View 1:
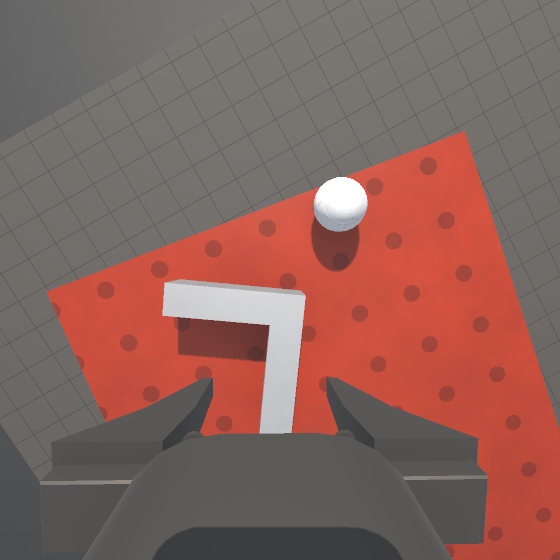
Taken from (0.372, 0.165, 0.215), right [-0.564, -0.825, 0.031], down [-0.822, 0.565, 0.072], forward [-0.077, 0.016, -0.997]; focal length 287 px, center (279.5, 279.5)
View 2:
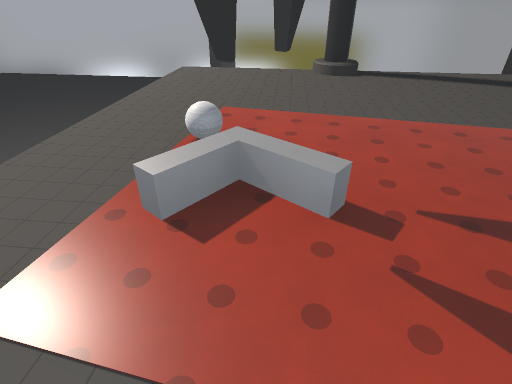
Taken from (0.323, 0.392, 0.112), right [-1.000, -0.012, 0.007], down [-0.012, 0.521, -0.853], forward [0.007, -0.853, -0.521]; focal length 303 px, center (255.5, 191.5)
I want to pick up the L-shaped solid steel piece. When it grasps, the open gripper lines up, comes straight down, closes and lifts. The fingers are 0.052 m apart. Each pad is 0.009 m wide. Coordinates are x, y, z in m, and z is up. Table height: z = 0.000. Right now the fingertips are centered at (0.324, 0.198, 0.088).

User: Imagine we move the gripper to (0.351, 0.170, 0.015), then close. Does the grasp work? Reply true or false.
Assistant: false
